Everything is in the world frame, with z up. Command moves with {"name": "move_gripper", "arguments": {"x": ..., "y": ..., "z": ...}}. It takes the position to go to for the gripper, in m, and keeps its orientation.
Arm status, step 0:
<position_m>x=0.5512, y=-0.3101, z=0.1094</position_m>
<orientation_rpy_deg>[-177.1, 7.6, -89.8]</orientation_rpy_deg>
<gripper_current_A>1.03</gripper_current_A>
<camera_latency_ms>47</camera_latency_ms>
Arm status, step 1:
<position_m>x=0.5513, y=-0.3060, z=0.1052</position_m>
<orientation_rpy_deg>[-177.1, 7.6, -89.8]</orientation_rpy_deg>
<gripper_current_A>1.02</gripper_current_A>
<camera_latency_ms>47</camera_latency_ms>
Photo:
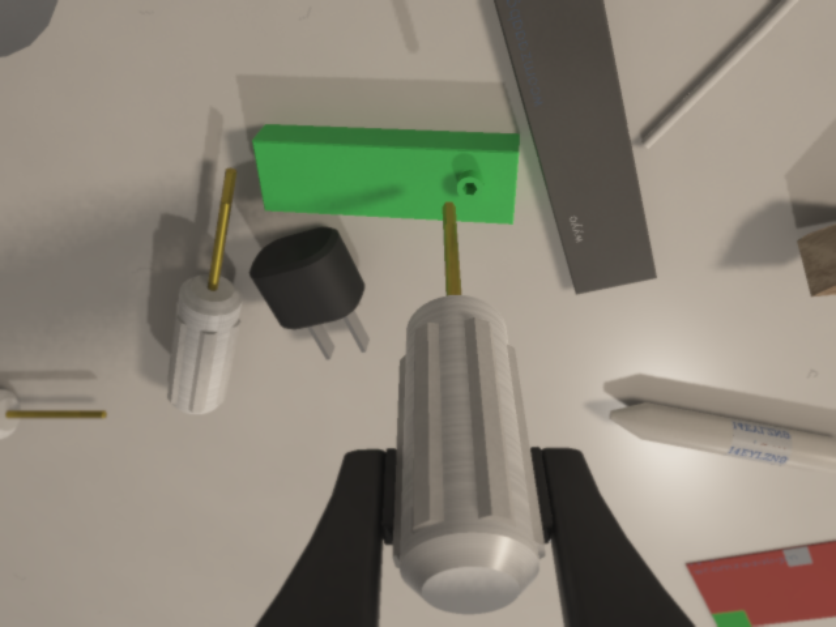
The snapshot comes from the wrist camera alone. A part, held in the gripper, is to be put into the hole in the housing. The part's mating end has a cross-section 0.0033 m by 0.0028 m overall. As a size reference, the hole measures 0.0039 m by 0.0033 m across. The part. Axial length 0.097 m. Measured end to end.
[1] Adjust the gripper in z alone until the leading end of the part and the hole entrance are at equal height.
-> {"name": "move_gripper", "arguments": {"x": 0.5513, "y": -0.3060, "z": 0.0956}}
